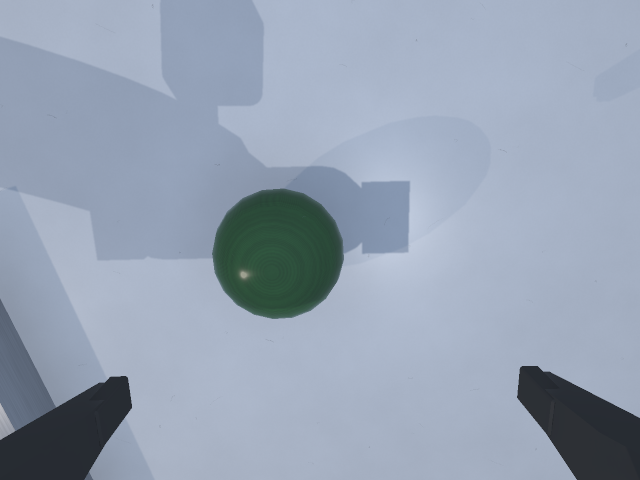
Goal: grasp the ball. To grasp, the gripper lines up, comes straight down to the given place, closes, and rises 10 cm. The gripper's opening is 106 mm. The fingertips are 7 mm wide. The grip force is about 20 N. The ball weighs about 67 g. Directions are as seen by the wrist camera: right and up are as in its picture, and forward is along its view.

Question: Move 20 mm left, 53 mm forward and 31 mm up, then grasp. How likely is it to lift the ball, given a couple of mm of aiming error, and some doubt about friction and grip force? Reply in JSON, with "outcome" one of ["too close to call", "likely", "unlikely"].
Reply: {"outcome": "unlikely"}
